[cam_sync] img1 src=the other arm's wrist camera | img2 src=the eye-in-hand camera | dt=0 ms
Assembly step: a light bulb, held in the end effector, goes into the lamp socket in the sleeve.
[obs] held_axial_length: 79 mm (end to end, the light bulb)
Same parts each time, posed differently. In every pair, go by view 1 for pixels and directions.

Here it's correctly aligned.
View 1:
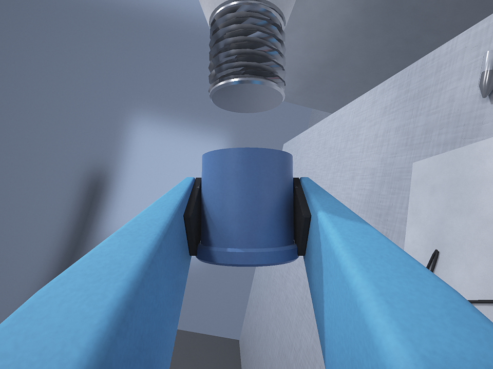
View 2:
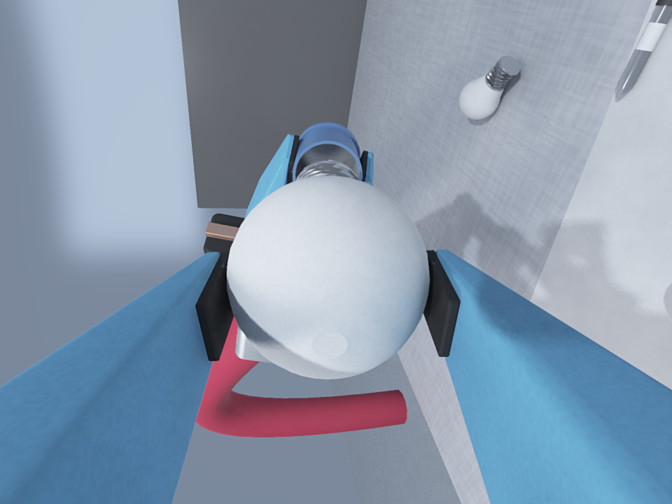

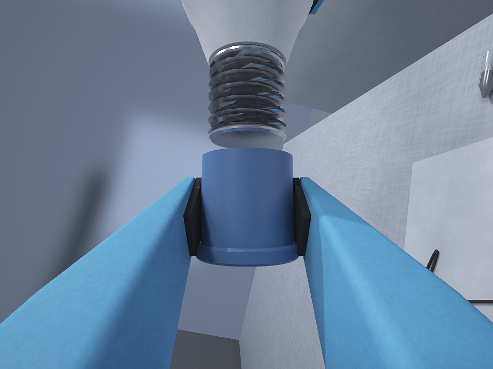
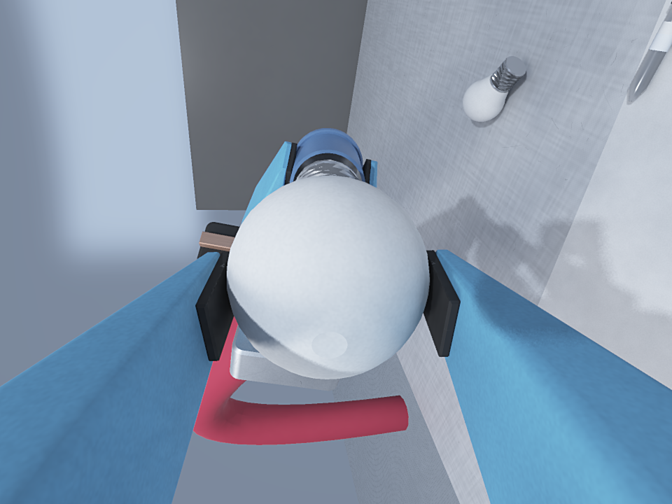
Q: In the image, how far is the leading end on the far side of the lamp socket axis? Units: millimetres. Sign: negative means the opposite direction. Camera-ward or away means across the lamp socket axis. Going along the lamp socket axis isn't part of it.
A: 0

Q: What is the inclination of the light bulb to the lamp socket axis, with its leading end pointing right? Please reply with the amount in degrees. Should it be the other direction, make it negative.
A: 0

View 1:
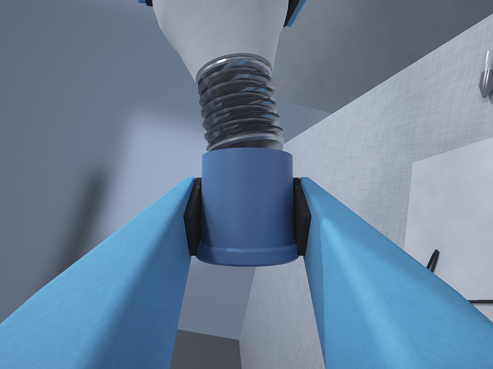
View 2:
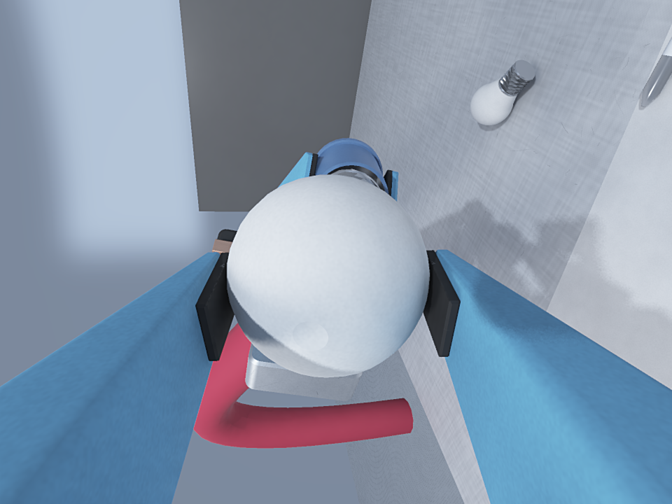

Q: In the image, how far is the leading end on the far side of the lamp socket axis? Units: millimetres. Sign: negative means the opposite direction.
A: 0

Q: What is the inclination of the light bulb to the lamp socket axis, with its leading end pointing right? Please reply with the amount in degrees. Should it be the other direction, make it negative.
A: 9

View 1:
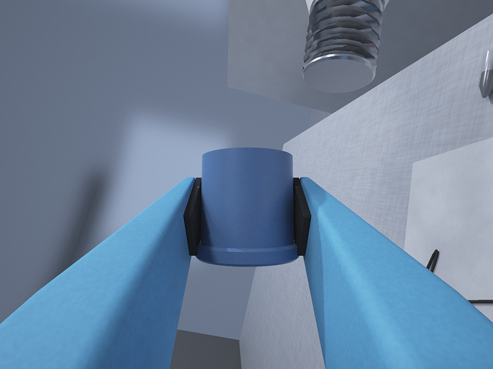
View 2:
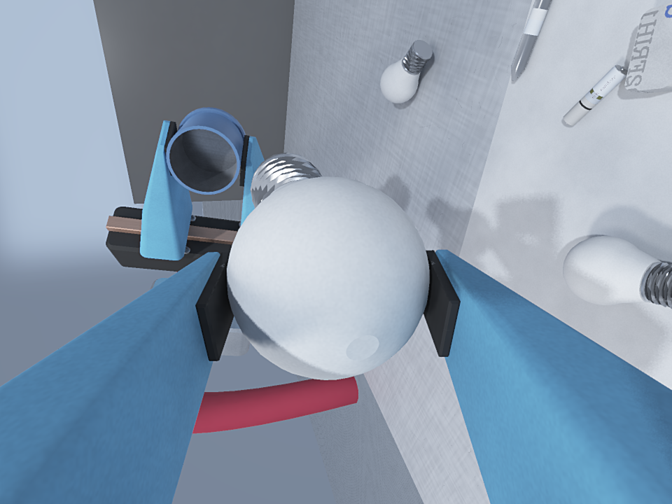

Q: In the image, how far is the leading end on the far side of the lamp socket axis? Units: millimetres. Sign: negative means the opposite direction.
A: 12

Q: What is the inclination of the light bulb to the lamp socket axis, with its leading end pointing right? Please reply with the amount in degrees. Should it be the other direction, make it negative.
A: -8
